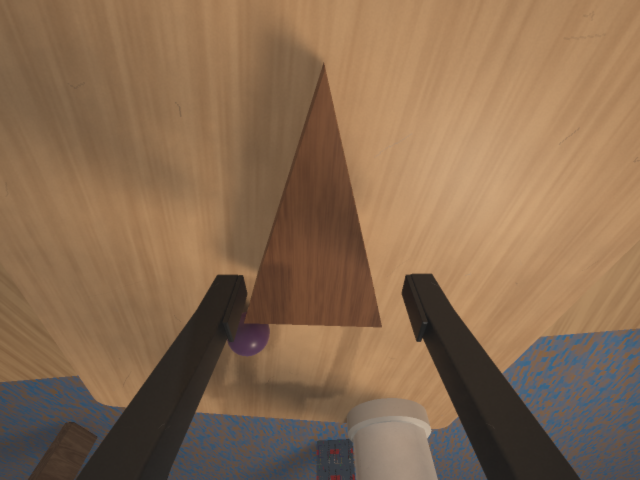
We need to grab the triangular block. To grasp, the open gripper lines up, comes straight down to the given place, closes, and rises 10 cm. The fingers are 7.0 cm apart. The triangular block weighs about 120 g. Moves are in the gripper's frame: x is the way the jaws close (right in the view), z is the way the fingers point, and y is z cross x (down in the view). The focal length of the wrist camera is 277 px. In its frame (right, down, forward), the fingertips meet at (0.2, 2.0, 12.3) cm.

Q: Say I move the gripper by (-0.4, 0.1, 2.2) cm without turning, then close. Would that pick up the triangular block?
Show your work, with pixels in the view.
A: Open fingertips: (246, 254) and (384, 253)
Their height above the table: 2.8 cm
Way in: clear.
The fingers overlap it by 1.3 cm from their tips.
Width at the pads: 5.4 cm
Once gripped, the pads press on it about 20° from head-on.
Weight: about 120 g
Center of mass: (316, 245), 0.1 cm horizontally from the middle of where it's gripped
The pads can hold that.
Answer: Yes
